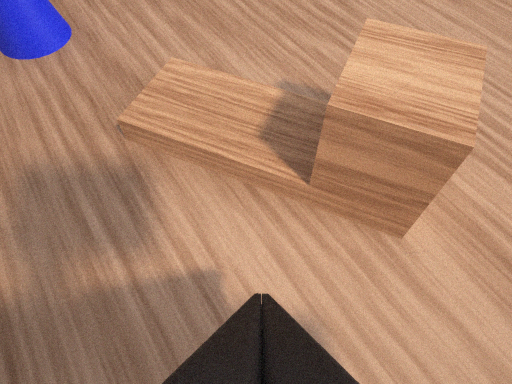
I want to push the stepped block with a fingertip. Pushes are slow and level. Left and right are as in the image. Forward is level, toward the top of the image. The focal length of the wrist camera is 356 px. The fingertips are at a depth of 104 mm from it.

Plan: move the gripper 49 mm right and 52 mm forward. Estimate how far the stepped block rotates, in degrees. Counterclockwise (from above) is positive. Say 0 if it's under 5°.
8

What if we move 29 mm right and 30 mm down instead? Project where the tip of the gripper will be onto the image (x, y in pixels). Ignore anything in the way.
(340, 322)
